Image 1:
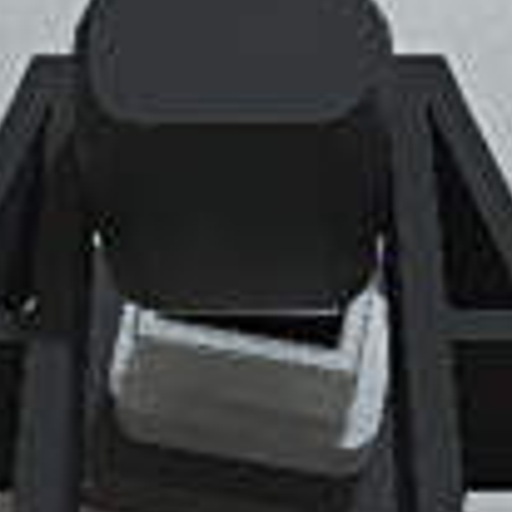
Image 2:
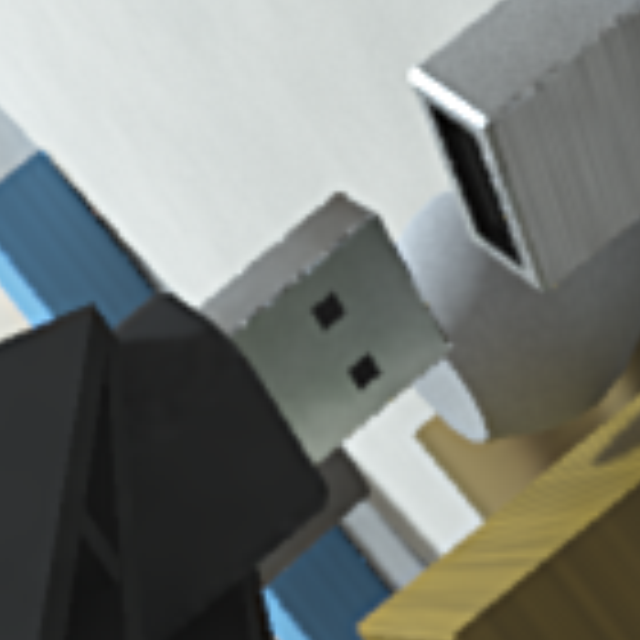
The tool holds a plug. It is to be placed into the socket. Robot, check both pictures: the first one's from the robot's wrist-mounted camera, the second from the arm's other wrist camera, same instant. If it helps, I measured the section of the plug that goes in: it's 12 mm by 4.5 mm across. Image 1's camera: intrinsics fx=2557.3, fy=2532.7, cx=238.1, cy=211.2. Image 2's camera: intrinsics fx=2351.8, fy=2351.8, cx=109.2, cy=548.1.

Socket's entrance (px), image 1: (254, 301)
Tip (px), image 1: (246, 283)
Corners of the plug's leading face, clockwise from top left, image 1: (153, 250), (339, 249), (340, 316), (152, 317)
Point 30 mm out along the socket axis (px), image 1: (258, 155)
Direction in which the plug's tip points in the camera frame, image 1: [0.02, 0.30, 0.95]
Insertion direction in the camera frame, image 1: [0.00, 0.31, 0.95]
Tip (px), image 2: (397, 270)
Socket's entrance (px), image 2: (477, 186)
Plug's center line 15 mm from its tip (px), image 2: (212, 425)
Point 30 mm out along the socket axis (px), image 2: (99, 487)
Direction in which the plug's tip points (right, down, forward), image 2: [0.76, -0.64, 0.09]
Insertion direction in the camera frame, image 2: [0.78, -0.62, 0.09]
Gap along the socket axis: 7 mm
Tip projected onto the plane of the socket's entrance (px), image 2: (488, 197)
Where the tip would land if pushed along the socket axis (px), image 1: (246, 313)
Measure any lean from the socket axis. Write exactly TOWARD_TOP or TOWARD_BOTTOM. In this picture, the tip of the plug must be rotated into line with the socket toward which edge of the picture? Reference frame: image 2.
TOWARD_BOTTOM
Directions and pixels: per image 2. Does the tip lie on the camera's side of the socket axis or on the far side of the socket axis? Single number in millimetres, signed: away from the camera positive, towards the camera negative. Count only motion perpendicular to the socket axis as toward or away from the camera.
0
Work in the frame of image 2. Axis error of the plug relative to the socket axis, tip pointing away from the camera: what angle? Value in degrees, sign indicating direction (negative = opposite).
0
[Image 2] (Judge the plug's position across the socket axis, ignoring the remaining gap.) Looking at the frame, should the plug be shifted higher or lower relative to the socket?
Higher
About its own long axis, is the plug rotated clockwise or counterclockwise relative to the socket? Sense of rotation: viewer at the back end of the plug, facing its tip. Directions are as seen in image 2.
Counterclockwise
